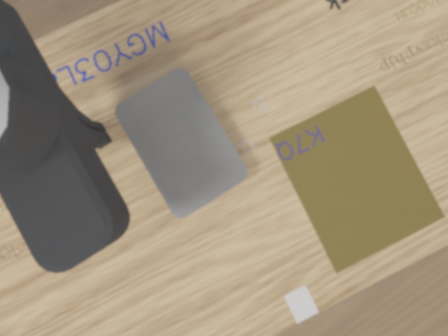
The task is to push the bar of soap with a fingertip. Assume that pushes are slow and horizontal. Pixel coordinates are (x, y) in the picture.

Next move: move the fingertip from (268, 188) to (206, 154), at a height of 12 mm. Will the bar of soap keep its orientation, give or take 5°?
Yes

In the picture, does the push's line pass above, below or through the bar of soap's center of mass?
Through it

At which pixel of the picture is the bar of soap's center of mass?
(182, 142)

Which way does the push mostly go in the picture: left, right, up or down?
left
